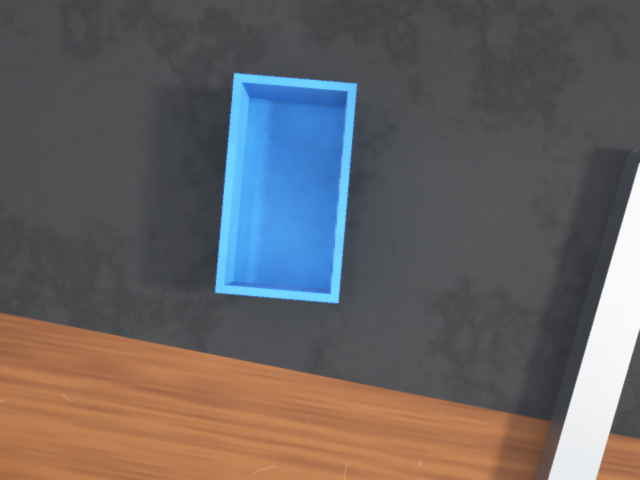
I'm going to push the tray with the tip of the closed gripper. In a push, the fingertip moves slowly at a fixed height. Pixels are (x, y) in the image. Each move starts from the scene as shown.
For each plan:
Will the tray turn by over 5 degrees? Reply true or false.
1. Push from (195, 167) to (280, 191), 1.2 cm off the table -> false
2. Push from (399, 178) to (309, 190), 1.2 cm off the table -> false
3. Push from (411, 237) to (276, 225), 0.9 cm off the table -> true
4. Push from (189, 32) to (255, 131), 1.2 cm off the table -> true
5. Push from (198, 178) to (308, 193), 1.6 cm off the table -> false
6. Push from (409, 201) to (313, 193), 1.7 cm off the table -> false
